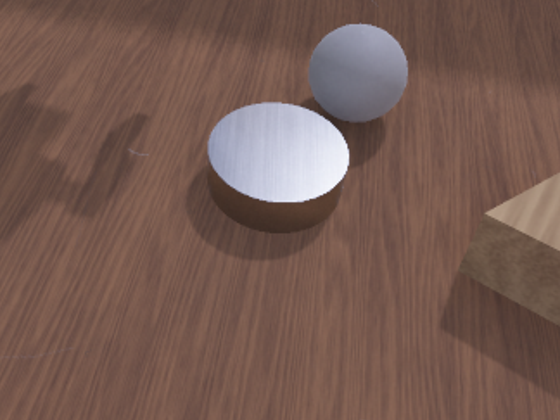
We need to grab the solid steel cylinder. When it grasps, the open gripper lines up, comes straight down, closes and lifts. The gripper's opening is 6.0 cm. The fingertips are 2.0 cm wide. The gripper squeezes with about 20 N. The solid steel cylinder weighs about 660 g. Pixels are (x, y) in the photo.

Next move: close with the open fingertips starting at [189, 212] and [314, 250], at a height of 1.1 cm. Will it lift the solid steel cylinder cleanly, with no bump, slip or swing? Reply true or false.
false
